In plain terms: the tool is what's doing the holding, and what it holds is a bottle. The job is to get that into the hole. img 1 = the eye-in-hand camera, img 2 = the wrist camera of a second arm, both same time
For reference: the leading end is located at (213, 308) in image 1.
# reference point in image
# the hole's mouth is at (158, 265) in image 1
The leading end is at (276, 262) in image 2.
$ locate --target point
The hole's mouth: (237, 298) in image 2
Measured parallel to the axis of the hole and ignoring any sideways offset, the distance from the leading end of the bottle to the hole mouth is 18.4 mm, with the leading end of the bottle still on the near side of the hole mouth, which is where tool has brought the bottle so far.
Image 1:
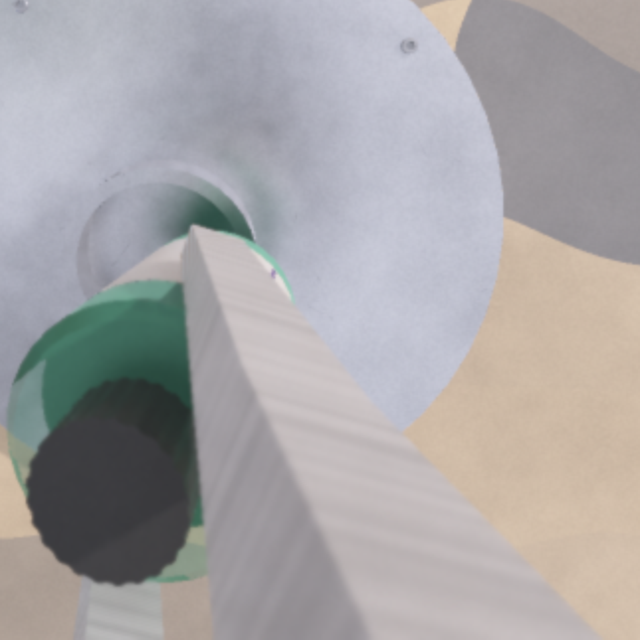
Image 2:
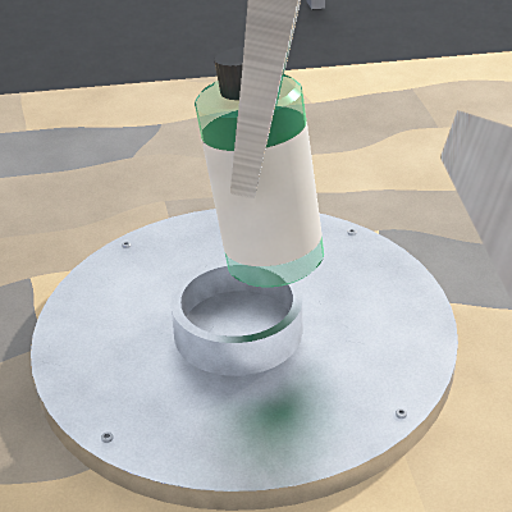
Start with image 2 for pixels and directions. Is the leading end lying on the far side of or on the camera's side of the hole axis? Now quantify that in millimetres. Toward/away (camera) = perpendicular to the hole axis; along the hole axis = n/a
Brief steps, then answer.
Image 2: leading end at (276, 262), hole at (237, 298)
Image 1: leading end at (213, 308), hole at (158, 265)
Let g be the gap along the axis, d the offset away from image 2's camera, and s the offset to the right in image 2
s ≈ 15.3 mm
In image 2 it looks 12.8 mm out along the axis: 0.78 g + 0.63 d - 0.02 s = 12.8
In image 1 it looks 4.6 mm out along the axis: 0.3 g - 0.94 d - 0.18 s = 4.6
Solving: g = 18.4 mm, d = -2.0 mm
=> 2.0 mm to the camera's side
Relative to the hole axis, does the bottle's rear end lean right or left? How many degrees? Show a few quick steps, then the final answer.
Leading end at (276, 262)
50 mm back along its center line: (256, 142)
If it were straight, that would be at (275, 145)
The difference has a component of 18.7 px left
At about 2.9 px/mm, that's 18.7 / 2.9 = 6.4 mm
Its rear end leans asin(6.4 / 50) = 7° that way, so its leading end points right
=> 7° left
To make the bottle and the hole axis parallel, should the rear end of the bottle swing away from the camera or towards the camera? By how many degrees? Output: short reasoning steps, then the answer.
Leading end at (276, 262)
50 mm back along its center line: (256, 142)
If it were straight, that would be at (275, 145)
The difference has a component of 5.4 px away from the camera
At about 1.41 px/mm, that's 5.4 / 1.41 = 3.8 mm
Its rear end leans asin(3.8 / 50) = 4° that way, so its leading end points towards the camera
=> 4° towards
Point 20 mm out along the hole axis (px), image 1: (148, 289)
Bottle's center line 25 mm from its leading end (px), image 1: (195, 341)
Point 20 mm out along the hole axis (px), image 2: (235, 257)
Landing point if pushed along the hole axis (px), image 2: (276, 300)
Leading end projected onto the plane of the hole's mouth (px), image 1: (215, 283)
